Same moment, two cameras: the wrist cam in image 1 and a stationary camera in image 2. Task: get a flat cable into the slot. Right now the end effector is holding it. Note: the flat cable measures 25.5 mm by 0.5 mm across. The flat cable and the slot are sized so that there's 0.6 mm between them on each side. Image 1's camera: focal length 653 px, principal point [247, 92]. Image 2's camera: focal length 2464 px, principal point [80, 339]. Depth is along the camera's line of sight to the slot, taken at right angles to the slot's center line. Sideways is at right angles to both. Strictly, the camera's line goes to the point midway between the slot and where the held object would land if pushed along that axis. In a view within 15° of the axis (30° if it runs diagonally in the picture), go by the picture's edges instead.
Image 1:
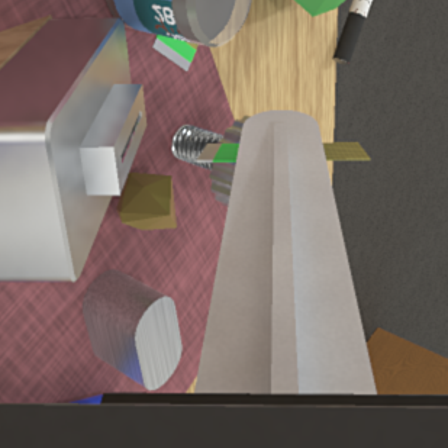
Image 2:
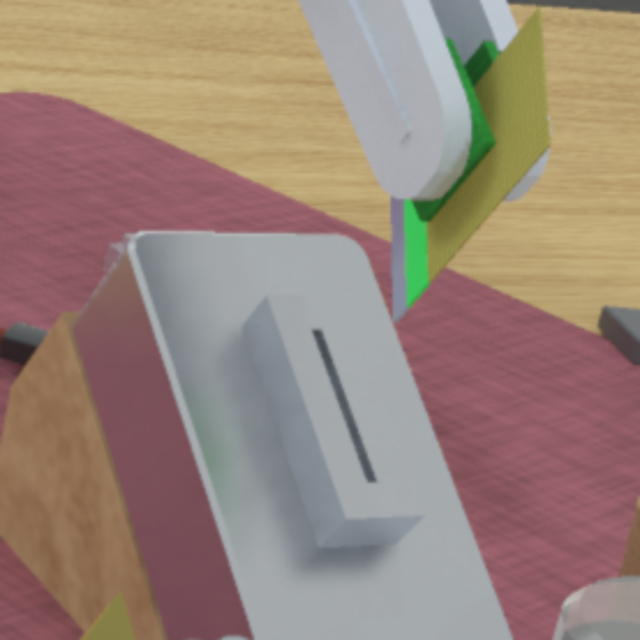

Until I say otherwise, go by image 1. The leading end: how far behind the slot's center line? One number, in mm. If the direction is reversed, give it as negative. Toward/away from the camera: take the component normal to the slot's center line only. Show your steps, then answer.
Image 1: leading end at [202, 152], slot at [132, 134]
Image 2: leading end at [393, 253], slot at [344, 403]
Let g be the gap along the axis, d the offset away from image 1's camera, and s the offset downward in image 1
s ≈ 4.9 mm
In image 1 it looks 18.0 mm out along the axis: 0.97 g + 0.22 d = 18.0
In image 2 it looks 20.9 mm out along the axis: 0.7 g - 0.65 d - 0.28 s = 20.9
Solving: g = 21.2 mm, d = -11.5 mm
Answer: -11.5
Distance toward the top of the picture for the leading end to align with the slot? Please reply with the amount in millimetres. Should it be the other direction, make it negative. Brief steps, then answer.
Leading end at [202, 152], slot at [132, 134]
Gap along the axis ≈ 21.1 mm
Pushed straight in, it lands at [122, 153]
Its miss has a component of 18.3 px toward the bottom of the picture
Scale that way ≈ 3.7 px/mm
Offset = 18.3 / 3.7 = 4.9 mm
Answer: 4.9
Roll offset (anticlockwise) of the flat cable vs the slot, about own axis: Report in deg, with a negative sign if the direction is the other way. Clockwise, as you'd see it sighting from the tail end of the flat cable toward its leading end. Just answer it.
-20
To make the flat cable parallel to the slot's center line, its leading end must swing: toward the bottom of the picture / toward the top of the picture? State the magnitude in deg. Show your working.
Leading end at [202, 152]
30 mm back along its center line: [317, 151]
If it were straight, that would be at [317, 151]
The difference has a component of 0.1 px toward the top of the picture
At about 3.89 px/mm, that's 0.1 / 3.89 = 0.0 mm
Its tail end leans asin(0.0 / 30) = 0° that way
Answer: 0 degrees
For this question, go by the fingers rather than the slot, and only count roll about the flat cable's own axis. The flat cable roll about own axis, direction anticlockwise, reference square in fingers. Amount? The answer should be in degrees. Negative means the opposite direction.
-20
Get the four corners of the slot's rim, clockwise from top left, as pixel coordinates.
[140, 110], [141, 116], [122, 162], [121, 156]
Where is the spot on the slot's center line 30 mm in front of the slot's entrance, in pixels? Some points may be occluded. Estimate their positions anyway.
[239, 133]
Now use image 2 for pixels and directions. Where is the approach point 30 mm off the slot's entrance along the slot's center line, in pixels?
[444, 290]
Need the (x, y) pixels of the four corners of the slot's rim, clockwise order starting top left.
[312, 328], [322, 328], [378, 480], [368, 481]
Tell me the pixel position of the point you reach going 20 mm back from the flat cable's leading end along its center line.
[462, 171]
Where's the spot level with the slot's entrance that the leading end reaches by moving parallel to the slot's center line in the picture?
[326, 333]
